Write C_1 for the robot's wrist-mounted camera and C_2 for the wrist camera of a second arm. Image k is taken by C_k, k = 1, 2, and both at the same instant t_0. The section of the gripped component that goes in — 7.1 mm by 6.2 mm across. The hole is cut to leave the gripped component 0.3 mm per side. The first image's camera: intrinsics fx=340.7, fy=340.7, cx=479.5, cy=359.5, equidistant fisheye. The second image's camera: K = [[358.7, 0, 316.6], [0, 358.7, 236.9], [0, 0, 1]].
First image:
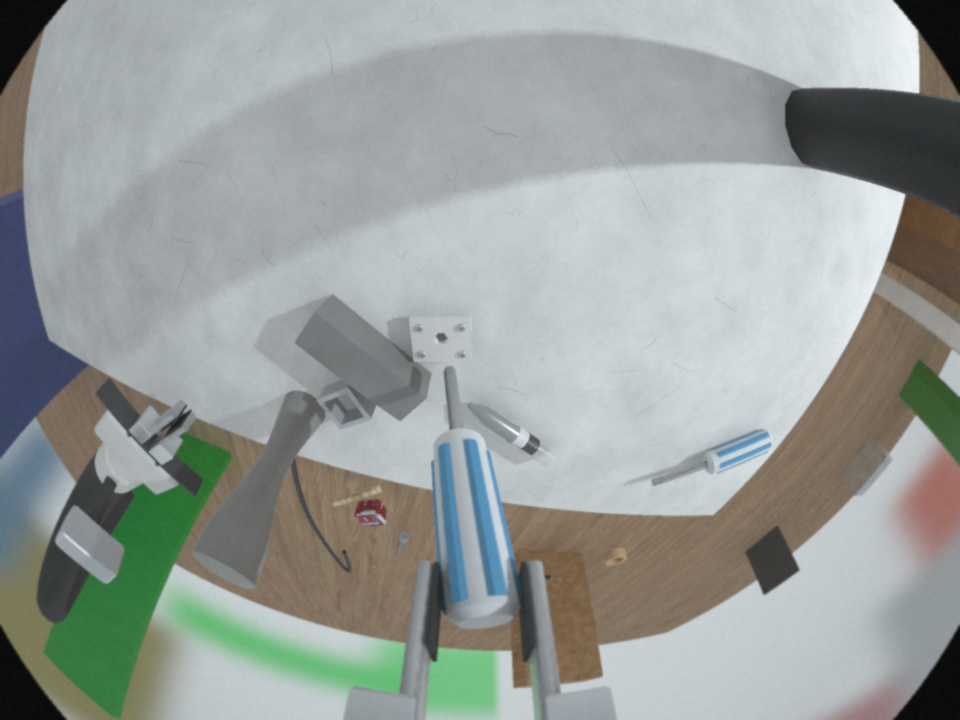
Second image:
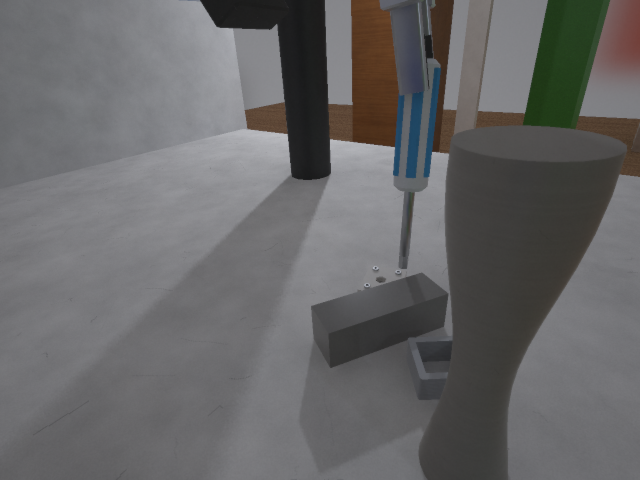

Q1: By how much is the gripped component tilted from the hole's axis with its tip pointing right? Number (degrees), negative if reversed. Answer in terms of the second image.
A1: -2
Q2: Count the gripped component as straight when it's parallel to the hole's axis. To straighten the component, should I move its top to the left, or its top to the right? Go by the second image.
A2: Top to the left
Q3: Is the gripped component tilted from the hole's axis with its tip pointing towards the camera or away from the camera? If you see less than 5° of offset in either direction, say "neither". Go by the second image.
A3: towards
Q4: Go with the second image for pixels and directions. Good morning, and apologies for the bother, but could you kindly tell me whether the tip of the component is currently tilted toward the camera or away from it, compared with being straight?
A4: Toward
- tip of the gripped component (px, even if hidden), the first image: (449, 370)
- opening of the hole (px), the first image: (440, 338)
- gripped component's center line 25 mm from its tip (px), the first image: (452, 396)
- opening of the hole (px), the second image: (381, 279)
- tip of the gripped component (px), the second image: (402, 267)
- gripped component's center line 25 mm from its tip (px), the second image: (405, 235)
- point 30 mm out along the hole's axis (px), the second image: (382, 244)
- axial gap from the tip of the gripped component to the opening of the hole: 10.4 mm
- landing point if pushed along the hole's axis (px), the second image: (402, 279)
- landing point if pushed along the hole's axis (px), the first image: (450, 360)
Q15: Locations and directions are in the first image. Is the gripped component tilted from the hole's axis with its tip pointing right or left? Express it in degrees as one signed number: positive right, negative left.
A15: -8
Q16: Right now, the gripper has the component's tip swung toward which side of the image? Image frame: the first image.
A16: Left
